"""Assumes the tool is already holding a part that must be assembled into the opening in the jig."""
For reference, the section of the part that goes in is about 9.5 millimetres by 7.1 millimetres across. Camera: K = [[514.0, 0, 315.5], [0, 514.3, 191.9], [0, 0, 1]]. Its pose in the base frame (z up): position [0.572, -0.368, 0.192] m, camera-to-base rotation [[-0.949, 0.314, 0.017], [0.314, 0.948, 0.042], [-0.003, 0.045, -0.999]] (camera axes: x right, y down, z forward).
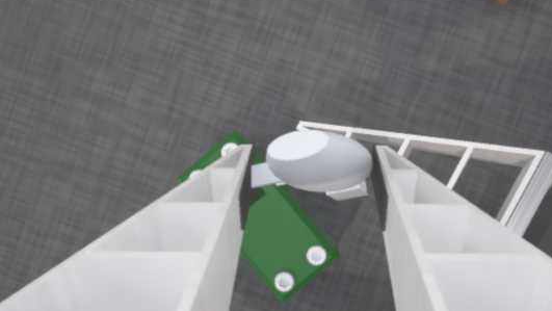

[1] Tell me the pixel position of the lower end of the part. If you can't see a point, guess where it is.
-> (351, 186)
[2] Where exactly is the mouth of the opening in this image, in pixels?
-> (246, 194)
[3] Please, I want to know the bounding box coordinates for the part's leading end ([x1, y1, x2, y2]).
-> [335, 173, 367, 200]
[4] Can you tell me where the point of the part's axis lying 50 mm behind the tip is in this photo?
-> (315, 159)
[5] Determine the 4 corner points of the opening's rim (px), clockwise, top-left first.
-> (227, 195), (250, 175), (265, 193), (242, 213)
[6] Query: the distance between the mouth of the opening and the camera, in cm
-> 16.8 cm
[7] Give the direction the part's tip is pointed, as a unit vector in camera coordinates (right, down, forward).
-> [0.22, 0.11, 0.97]
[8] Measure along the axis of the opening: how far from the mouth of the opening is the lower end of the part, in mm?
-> Hard to tell when looking along the axis: roughly 3 to 21 mm. A look from the side would settle it.
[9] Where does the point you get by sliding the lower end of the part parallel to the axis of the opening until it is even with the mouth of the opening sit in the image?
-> (349, 186)
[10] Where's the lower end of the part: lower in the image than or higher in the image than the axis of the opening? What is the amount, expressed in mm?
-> Higher, 3 mm
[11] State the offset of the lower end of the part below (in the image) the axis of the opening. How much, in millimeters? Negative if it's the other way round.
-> -3
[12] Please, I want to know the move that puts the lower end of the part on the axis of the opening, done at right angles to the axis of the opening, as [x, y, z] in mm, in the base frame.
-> [32.7, -8.0, 0.0]
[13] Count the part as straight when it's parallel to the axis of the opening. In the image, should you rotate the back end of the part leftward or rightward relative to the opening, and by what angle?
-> Rightward, 13°
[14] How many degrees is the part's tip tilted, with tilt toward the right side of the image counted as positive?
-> 13°
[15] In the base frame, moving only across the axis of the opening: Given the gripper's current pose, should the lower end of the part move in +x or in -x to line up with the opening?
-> +x
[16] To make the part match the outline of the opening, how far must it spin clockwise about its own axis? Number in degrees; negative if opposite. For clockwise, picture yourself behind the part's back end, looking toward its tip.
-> -29
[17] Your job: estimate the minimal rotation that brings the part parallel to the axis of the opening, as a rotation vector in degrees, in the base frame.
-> [-12, -9, 0]
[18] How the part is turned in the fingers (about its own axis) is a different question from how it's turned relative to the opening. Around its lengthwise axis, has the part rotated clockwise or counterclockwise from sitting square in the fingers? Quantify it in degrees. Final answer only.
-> Counterclockwise, 10°
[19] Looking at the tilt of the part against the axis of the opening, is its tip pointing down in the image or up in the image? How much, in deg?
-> Down, 9°
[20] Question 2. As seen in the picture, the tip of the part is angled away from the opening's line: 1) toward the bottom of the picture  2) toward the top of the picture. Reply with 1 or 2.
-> 1
